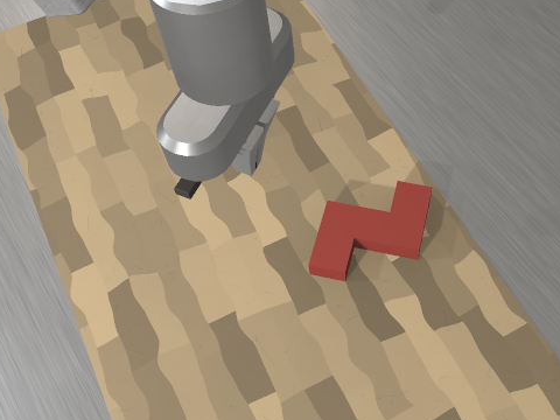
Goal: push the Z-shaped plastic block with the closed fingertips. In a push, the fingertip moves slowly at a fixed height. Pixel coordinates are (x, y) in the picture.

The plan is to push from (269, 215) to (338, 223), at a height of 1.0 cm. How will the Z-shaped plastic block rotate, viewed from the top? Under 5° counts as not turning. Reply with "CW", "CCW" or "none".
none
